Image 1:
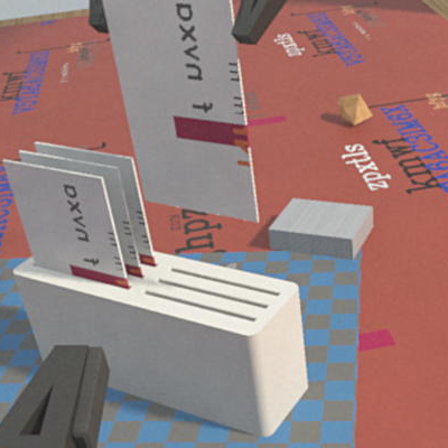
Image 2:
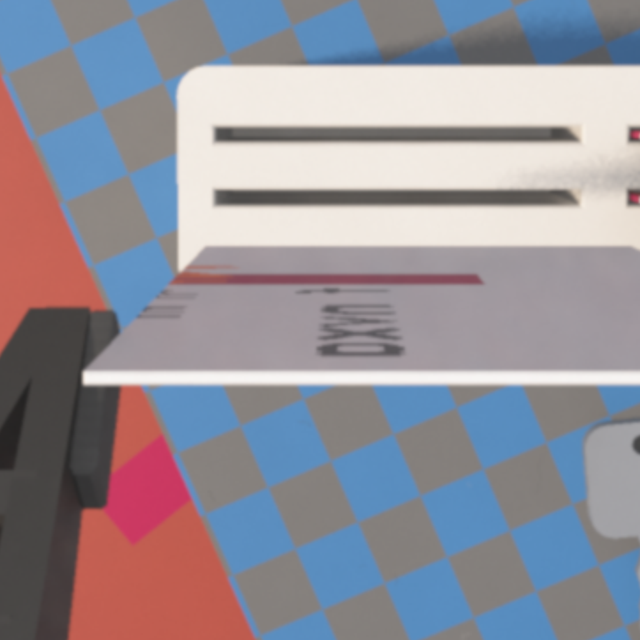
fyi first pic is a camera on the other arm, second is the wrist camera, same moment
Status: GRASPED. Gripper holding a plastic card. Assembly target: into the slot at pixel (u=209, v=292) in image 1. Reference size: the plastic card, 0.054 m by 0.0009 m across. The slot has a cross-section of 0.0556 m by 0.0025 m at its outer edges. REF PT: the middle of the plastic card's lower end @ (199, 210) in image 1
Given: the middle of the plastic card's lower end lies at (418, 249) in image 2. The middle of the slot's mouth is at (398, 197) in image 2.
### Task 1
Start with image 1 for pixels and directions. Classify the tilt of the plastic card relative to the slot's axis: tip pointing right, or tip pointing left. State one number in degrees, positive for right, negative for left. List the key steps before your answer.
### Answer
Tip at (199, 210)
50 mm back along its center line: (179, 87)
If it were straight, that would be at (179, 87)
The difference has a component of 0.0 px right
At about 2.79 px/mm, that's 0.0 / 2.79 = 0.0 mm
Its rear end leans asin(0.0 / 50) = 0° that way
So: 0
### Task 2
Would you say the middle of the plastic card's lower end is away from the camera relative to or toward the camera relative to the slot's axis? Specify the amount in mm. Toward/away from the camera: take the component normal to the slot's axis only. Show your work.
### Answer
Tip at (199, 210), slot at (209, 292)
Gap along the axis ≈ 36.0 mm
Pushed straight in, it lands at (212, 286)
Its miss has a component of 5.2 px away from the camera
Scale that way ≈ 1.29 px/mm
Offset = 5.2 / 1.29 = 4.0 mm
So: away, 4.0 mm
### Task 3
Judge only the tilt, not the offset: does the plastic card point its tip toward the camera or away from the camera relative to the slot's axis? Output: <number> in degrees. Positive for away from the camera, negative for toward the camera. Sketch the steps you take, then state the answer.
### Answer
If it were straight, the plastic card would be seen about 63° from end-on
It's seen about 63° from end-on
Its rear end leans 63 - 63 = 0°
So: 0
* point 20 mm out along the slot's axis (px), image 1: (202, 251)
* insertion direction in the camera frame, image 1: [0.09, 0.82, 0.56]
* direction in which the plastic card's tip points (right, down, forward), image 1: [0.09, 0.82, 0.56]
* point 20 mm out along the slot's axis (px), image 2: (403, 207)
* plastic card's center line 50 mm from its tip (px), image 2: (445, 304)
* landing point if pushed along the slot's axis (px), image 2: (406, 224)
